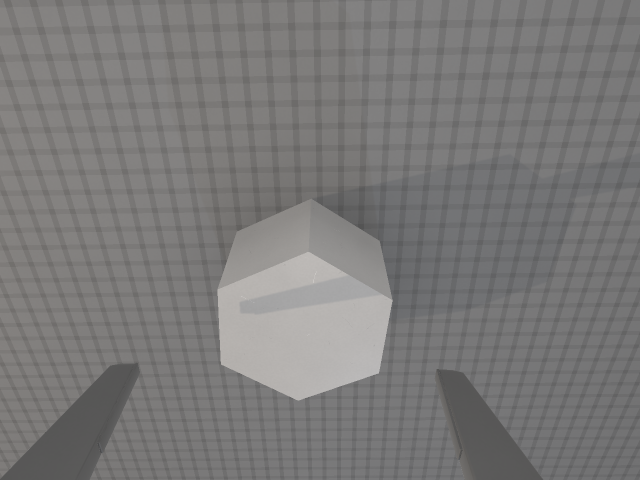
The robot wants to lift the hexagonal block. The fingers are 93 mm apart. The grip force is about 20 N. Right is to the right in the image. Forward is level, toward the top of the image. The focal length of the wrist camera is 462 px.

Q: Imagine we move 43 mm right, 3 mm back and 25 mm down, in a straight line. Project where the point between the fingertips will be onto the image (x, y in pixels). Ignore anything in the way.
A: (410, 326)

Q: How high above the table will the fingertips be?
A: 35 mm

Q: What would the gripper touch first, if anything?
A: The hexagonal block
